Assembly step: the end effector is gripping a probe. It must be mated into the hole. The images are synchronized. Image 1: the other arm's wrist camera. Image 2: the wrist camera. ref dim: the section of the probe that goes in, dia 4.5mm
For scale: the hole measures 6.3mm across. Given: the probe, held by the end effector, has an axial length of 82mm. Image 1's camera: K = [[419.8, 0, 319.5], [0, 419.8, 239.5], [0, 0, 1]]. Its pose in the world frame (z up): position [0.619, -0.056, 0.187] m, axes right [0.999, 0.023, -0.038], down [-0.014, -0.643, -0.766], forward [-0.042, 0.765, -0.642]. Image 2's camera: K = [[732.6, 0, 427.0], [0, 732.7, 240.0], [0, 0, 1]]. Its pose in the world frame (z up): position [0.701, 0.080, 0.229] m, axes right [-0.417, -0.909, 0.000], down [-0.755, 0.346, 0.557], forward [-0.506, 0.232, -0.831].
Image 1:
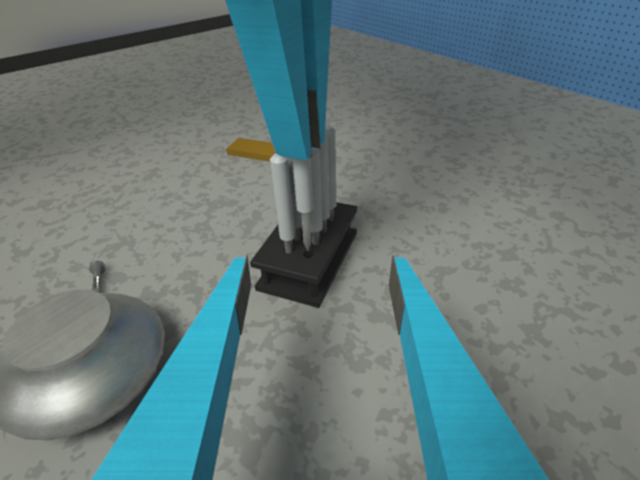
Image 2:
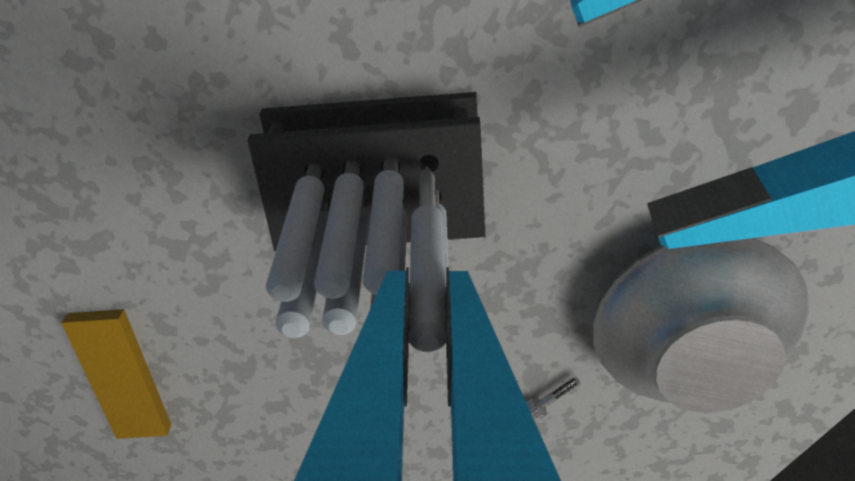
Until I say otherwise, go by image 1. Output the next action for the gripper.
It's lined up and straight, so guide it straight in.
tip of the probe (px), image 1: (308, 250)
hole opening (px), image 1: (308, 254)
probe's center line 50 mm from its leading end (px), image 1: (302, 176)
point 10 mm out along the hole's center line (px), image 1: (307, 241)
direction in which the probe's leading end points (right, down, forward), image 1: [0.04, 0.76, 0.64]
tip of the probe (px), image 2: (427, 167)
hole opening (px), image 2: (429, 163)
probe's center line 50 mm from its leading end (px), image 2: (427, 259)
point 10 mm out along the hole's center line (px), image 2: (429, 179)
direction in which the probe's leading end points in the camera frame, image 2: [0.00, -0.55, 0.83]
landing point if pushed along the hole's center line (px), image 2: (427, 164)
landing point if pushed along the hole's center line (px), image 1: (308, 253)
